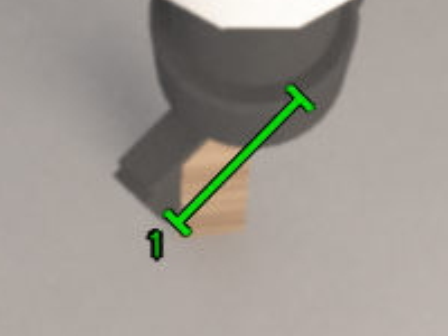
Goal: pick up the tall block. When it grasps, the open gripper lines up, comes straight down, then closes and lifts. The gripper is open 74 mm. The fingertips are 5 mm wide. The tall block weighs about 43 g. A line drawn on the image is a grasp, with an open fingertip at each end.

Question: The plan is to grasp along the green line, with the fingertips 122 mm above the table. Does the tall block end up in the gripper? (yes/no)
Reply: no
